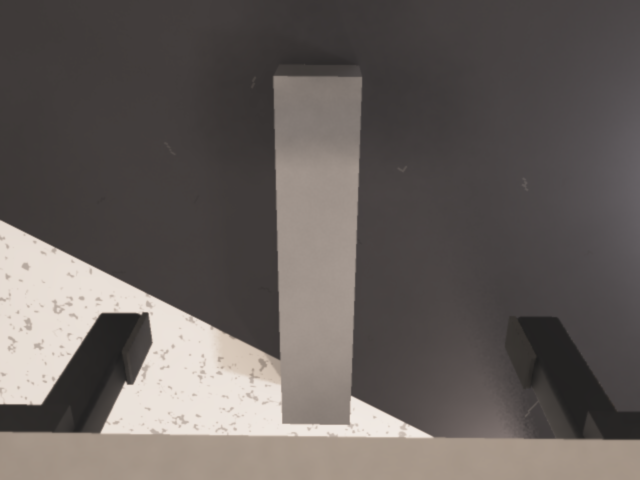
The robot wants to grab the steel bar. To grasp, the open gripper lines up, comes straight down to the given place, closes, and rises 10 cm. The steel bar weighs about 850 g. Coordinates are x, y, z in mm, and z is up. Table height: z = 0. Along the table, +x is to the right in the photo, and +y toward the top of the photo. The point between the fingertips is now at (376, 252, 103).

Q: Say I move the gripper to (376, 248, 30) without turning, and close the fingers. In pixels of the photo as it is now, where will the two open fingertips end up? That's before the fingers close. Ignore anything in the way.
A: (205, 225) and (451, 227)

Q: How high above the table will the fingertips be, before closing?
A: 30 mm

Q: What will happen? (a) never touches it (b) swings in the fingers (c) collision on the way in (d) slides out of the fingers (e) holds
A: a
